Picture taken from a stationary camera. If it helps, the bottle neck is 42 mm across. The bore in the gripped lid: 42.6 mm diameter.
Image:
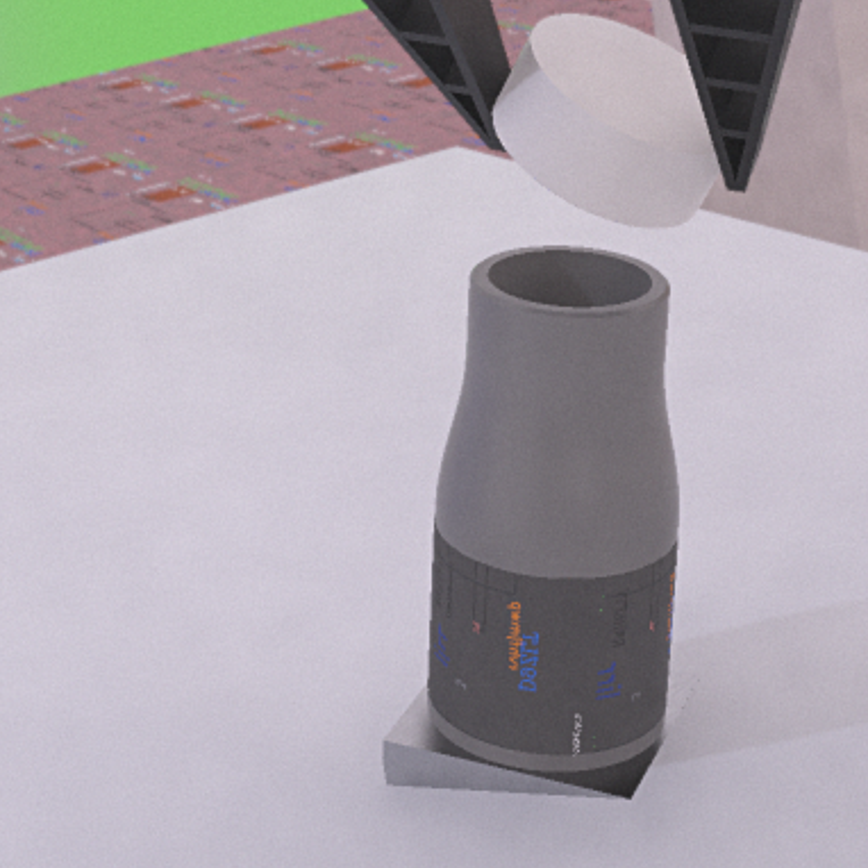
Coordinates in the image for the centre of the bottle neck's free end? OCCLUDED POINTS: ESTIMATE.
x=569, y=277
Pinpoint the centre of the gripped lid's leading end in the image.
x=596, y=156
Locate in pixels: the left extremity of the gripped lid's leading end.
x=492, y=112
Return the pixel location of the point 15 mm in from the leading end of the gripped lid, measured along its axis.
x=627, y=98
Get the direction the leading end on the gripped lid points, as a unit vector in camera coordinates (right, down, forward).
[-0.39, 0.79, 0.48]
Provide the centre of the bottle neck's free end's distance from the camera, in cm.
50.4 cm
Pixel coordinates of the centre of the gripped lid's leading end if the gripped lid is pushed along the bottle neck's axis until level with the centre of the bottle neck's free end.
x=588, y=283
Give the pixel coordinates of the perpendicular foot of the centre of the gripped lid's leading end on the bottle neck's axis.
x=576, y=151
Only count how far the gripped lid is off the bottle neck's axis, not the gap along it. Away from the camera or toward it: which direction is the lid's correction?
Away from the camera.
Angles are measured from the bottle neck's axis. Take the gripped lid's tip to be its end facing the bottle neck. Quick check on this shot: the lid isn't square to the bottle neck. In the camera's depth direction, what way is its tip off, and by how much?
Away from the camera, 12°
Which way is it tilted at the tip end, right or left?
left
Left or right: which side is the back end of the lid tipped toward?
Right
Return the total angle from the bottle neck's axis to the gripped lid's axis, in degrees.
25°
